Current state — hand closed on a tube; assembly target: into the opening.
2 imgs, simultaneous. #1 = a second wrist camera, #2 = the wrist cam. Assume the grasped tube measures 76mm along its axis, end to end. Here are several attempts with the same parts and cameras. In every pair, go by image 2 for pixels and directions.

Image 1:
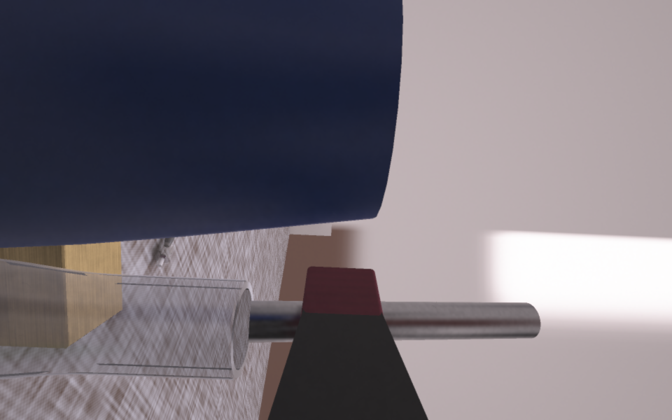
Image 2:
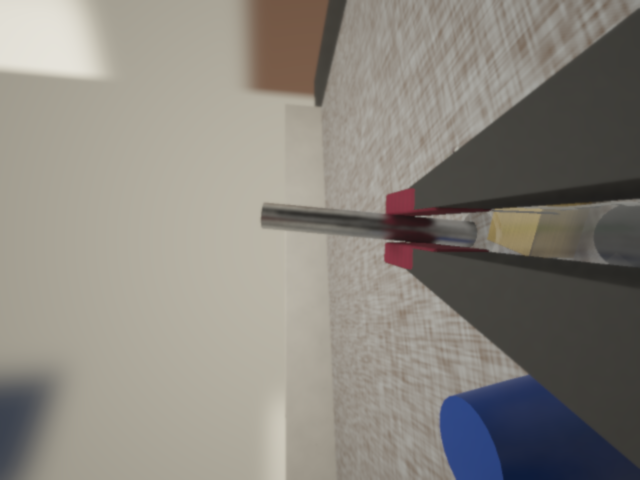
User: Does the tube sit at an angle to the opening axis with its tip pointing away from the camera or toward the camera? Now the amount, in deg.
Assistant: 9° toward

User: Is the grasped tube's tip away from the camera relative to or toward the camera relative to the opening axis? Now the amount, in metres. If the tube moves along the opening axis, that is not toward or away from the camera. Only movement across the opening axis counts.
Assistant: 0.002 m away

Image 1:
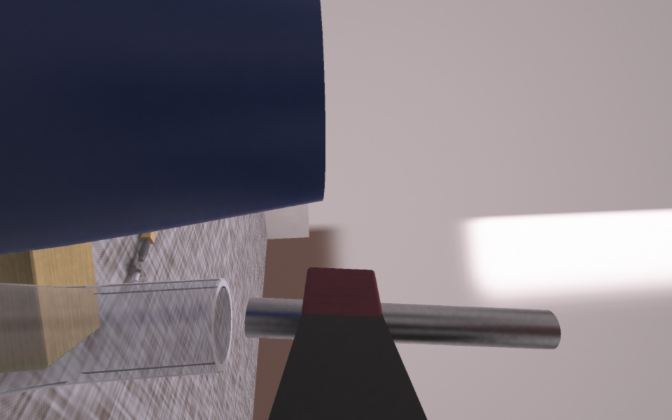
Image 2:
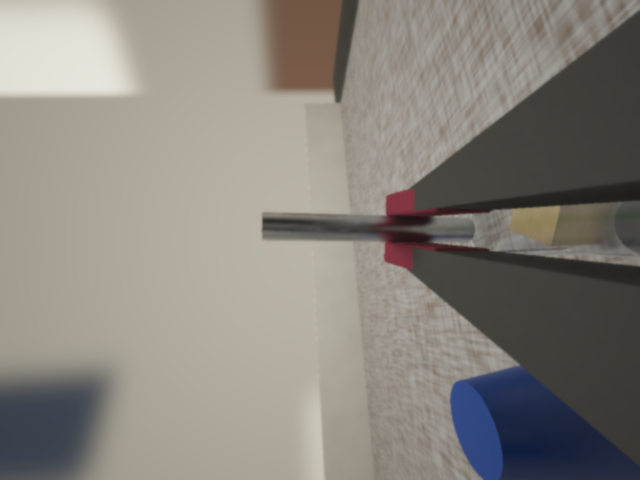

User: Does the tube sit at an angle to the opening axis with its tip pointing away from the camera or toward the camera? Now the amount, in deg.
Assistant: 5° away

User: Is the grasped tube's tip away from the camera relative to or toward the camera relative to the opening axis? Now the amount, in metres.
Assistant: 0.002 m away
